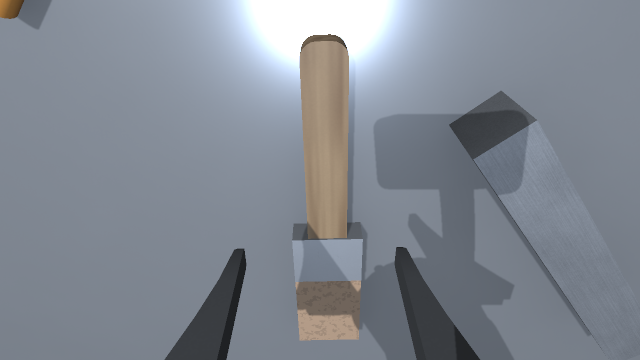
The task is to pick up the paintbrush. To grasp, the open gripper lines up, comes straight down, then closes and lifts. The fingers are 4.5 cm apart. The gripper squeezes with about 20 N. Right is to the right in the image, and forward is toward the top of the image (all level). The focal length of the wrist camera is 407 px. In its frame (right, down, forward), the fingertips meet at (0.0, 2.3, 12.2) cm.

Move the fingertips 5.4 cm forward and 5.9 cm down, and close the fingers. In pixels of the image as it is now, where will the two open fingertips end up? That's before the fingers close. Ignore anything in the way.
(256, 31) and (382, 30)

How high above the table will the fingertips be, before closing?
0.8 cm

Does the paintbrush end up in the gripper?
No

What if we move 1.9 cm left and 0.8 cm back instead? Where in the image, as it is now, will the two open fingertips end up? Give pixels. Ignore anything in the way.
(185, 276) and (330, 274)
